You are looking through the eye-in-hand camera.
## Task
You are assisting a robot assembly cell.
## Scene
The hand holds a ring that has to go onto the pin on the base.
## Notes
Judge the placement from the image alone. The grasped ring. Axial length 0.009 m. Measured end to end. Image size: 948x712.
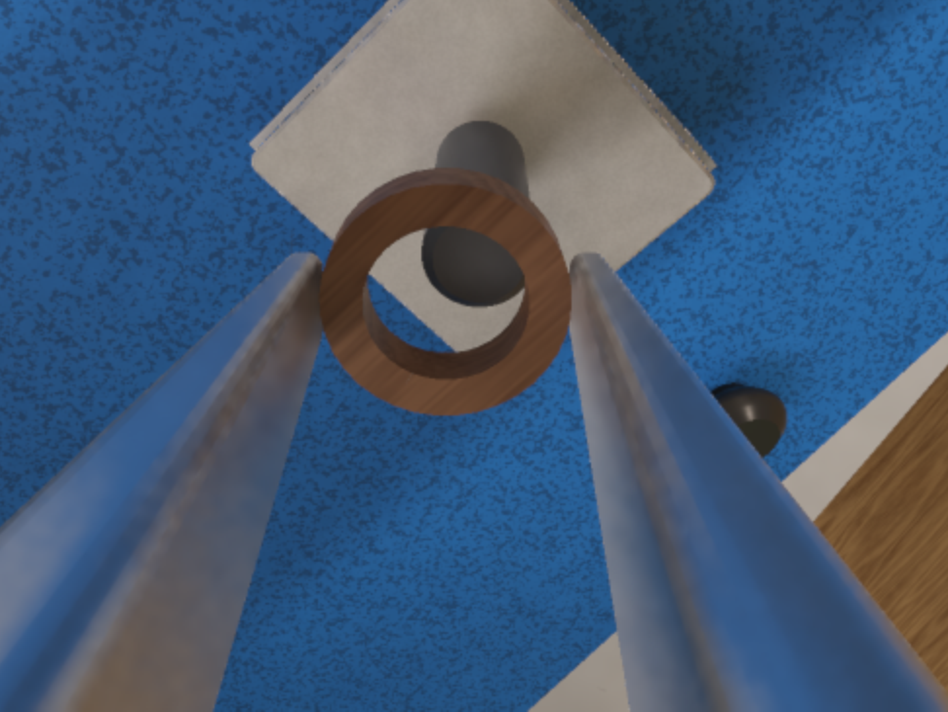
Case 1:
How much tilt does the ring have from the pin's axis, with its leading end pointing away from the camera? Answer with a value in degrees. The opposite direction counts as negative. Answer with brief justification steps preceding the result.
If it were straight, the ring would be seen about 25° from end-on
It's seen about 23° from end-on
Its tail end leans 25 - 23 = 2° towards the camera, so its leading end points away from the camera
Answer: 2
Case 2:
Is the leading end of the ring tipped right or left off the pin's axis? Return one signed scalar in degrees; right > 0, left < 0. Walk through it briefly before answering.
Leading end at (446,282)
10 mm back along its center line: (446,307)
If it were straight, that would be at (444,310)
The difference has a component of 2.1 px right
At about 6.64 px/mm, that's 2.1 / 6.64 = 0.3 mm
Its tail end leans asin(0.3 / 10) = 2° that way, so its leading end points left
Answer: -2
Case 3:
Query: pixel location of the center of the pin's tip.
(479,260)
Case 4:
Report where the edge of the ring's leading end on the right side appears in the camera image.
(564,286)
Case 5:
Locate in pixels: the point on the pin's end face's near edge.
(481,216)
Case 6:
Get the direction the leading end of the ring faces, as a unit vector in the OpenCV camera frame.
[-0.03, -0.34, 0.94]
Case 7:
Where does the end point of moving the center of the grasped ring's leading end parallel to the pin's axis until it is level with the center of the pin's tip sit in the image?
(447,269)
